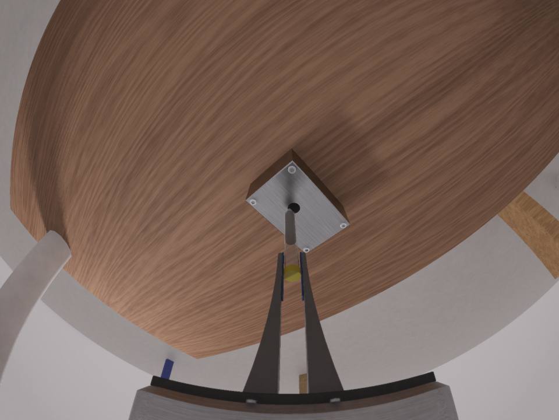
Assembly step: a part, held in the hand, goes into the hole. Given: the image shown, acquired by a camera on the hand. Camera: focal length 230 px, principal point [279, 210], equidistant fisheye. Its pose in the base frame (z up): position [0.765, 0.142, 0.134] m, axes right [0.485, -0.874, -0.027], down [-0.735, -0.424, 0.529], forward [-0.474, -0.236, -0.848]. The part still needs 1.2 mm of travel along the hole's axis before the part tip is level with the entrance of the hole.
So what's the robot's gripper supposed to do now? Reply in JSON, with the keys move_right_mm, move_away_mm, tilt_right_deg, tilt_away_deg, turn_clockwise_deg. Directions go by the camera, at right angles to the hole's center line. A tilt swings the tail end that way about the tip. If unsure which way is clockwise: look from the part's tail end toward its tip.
{"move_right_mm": 4.2, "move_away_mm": -0.6, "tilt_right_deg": -1, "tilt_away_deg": -2, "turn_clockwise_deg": 0}
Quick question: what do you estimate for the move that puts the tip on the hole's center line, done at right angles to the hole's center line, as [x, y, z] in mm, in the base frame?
[2.8, -3.3, 0.0]
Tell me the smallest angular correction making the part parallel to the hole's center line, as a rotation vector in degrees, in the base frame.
[-2, 1, 0]
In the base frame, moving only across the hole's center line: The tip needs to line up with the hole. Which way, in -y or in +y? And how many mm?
-y, 3.3 mm
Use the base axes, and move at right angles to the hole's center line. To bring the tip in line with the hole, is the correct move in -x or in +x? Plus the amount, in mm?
+x, 2.8 mm
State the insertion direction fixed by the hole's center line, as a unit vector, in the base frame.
[0.00, 0.00, -1.00]
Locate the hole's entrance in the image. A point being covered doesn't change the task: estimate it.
[293, 208]
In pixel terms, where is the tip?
[289, 209]
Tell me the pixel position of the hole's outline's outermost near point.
[293, 202]
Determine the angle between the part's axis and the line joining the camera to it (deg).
33.9°
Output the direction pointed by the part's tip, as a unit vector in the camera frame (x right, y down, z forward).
[0.01, -0.56, 0.83]
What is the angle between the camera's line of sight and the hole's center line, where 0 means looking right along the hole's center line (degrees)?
31.5°
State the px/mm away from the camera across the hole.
0.9
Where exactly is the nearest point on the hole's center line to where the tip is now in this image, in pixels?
[293, 208]
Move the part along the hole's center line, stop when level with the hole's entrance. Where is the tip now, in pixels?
[289, 208]
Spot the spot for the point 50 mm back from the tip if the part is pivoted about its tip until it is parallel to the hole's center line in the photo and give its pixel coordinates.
[289, 244]
